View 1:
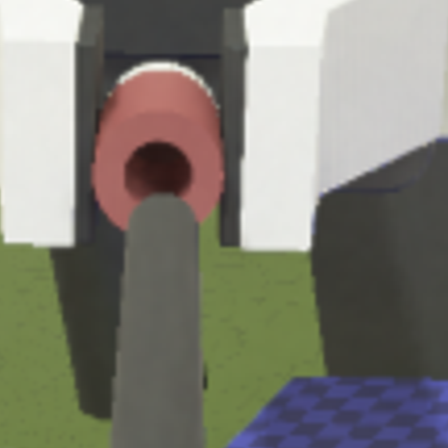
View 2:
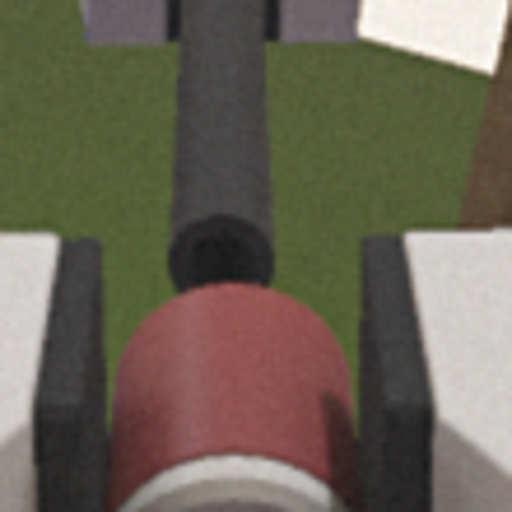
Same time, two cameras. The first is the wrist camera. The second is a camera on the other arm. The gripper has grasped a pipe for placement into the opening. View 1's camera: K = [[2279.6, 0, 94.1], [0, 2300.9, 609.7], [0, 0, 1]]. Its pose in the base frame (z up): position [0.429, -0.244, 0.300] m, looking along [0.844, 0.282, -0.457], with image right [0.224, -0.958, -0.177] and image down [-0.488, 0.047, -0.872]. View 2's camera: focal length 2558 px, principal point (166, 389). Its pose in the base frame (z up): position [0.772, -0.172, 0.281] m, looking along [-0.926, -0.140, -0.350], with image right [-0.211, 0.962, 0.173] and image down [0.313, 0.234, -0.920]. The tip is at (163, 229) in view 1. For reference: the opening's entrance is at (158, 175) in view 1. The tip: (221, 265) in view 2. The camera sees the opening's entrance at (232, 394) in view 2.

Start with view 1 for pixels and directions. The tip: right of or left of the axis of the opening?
Right
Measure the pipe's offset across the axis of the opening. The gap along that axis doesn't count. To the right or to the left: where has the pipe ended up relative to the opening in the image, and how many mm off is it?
To the right, 0.6 mm
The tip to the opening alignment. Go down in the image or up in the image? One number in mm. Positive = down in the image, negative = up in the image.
-0.1
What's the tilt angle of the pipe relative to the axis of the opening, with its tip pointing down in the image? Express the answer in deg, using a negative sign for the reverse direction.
0
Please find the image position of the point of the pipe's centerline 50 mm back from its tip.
(158, 414)
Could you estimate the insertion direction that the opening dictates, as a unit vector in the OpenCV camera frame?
[0.03, -0.41, 0.91]
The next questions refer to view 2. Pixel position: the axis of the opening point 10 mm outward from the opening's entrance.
(232, 323)
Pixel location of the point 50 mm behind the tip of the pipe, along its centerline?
(222, 34)
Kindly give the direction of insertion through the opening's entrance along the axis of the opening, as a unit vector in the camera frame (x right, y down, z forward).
[-0.02, 0.41, -0.91]
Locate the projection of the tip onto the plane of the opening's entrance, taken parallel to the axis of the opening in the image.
(221, 396)
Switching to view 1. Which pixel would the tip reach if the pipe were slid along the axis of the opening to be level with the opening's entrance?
(164, 177)
